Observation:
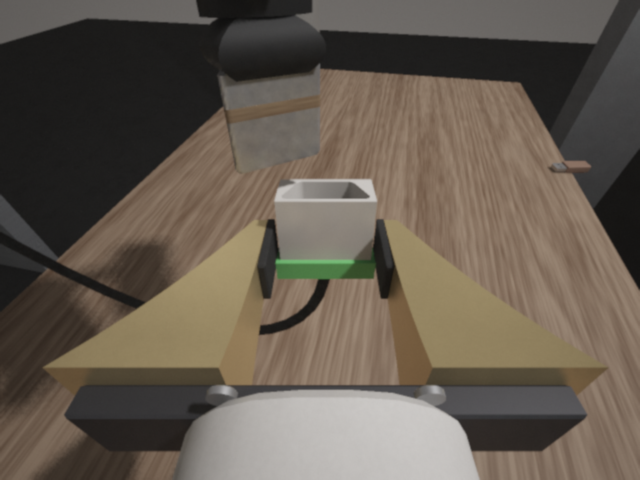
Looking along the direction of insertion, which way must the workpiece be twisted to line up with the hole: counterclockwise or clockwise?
clockwise
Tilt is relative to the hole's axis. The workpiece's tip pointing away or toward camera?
away
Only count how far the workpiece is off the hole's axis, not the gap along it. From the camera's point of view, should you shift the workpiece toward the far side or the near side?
The near side
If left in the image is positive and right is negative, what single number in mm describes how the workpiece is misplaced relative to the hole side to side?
+15.3 mm
